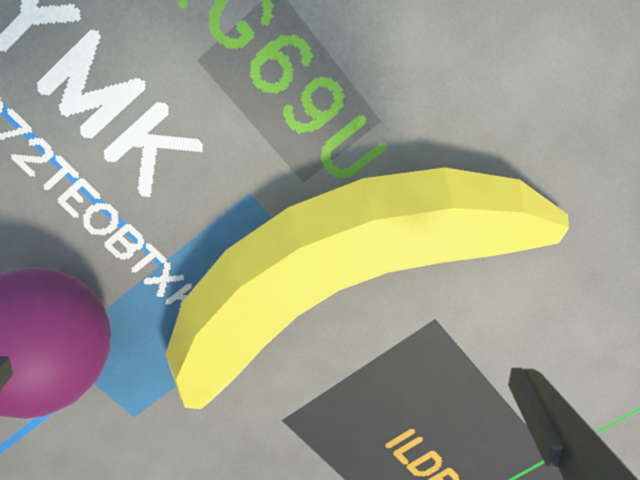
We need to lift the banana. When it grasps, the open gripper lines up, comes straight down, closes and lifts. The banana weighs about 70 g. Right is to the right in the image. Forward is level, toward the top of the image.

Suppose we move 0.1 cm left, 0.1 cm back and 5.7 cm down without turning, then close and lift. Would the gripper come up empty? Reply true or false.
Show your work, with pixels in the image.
Open fingertips: [101, 252] and [446, 261]
Their height above the table: 1.5 cm
Way in: a finger hits the banana at [451, 259].
Answer: true

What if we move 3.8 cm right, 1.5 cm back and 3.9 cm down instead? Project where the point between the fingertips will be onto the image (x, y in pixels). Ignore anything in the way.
[411, 330]

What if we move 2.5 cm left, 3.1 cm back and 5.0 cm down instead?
[200, 353]
